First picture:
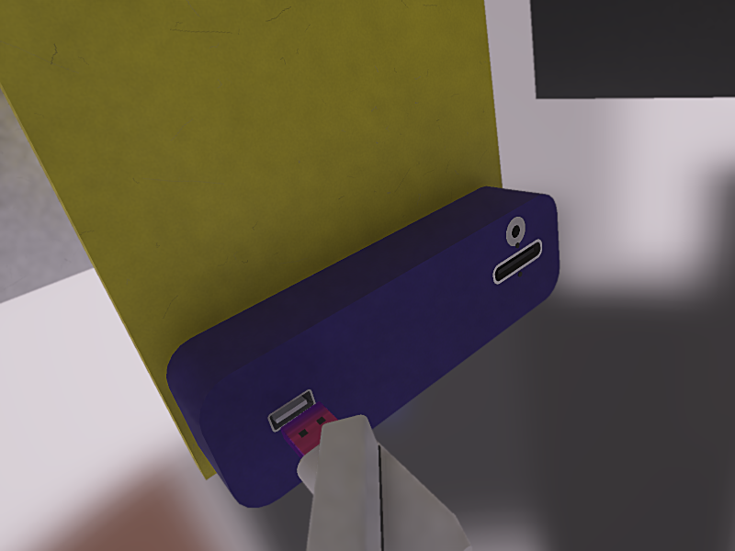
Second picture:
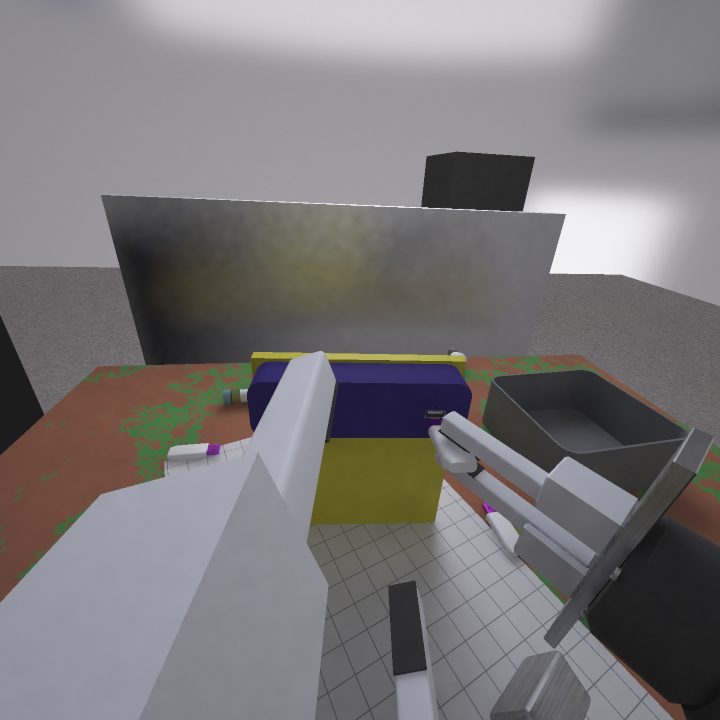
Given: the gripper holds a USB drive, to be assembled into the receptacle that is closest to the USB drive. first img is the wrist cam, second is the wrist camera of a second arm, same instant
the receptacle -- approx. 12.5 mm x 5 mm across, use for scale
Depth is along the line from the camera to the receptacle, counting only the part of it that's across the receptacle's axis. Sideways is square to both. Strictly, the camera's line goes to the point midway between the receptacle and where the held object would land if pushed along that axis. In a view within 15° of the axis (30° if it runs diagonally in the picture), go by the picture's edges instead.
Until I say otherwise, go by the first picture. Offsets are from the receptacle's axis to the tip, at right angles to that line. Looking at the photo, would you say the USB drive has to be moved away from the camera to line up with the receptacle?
Yes

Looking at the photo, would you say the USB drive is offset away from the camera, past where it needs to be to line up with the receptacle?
No

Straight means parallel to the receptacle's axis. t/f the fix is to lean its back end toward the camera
true

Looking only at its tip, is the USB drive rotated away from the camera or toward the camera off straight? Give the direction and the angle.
Toward the camera, 9°

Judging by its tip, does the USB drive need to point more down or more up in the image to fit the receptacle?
down

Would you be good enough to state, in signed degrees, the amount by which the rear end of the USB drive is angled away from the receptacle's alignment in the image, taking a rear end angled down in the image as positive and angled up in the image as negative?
+3°

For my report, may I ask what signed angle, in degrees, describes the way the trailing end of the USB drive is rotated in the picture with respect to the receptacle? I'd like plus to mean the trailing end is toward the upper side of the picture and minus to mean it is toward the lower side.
-3°
